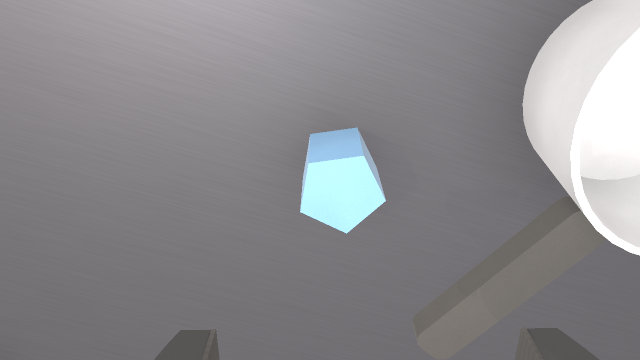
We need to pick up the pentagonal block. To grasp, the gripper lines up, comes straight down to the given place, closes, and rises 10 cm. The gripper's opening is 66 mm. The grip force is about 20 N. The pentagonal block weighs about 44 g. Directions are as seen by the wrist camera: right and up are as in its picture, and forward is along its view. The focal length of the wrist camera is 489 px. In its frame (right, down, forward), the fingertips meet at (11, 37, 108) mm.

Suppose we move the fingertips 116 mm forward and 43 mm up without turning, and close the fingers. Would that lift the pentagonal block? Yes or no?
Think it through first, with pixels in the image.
Open fingertips: (270, 167) and (414, 166)
Their height above the table: 46 mm
Way in: clear.
Between the pads: nothing. They close 3 mm short of it.
Answer: No
